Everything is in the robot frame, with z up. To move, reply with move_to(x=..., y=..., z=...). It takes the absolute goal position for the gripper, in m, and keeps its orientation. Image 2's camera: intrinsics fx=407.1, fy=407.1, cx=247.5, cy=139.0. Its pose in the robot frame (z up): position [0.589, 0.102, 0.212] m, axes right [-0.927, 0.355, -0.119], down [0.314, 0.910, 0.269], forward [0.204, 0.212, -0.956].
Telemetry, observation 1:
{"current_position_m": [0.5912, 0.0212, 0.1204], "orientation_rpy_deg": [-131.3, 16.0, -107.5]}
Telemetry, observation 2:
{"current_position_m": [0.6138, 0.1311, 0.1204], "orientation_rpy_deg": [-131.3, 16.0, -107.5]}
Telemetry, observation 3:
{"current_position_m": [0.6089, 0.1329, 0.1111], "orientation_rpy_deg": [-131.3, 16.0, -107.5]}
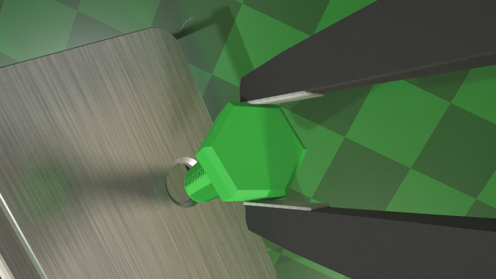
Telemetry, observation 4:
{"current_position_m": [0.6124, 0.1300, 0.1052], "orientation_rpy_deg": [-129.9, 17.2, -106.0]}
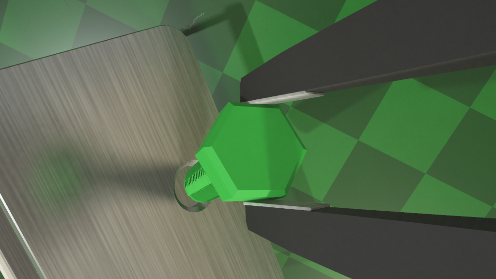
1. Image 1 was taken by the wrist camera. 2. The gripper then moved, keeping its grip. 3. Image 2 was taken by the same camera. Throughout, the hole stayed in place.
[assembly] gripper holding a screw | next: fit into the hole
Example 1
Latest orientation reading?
[-129.9, 17.2, -106.0]
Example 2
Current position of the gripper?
[0.6124, 0.1300, 0.1052]
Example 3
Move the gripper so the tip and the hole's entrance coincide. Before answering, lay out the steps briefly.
Now at [0.6124, 0.1300, 0.1052]
Move by [0.0048, 0.0010, -0.0032]
x: 0.6124 + 0.0048 = 0.6172
y: 0.1300 + 0.0010 = 0.1310
z: 0.1052 - 0.0032 = 0.1020
Answer: move_to(x=0.6172, y=0.1310, z=0.1020)
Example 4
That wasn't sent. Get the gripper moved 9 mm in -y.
move_to(x=0.6124, y=0.1210, z=0.1052)
